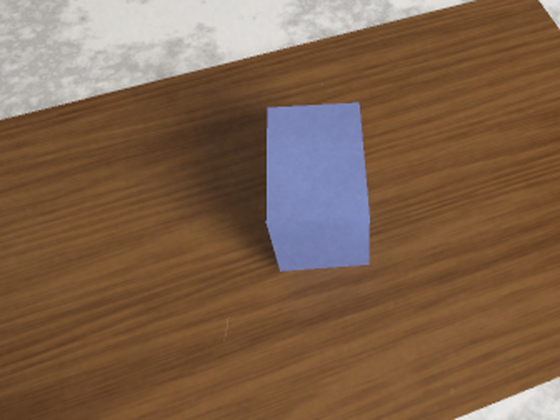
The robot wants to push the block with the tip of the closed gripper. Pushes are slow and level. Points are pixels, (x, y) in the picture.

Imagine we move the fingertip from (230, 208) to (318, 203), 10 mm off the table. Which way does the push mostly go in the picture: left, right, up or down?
right

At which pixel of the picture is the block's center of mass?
(319, 187)

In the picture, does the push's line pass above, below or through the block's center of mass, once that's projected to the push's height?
Through it

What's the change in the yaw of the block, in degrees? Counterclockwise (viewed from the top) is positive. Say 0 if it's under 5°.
0
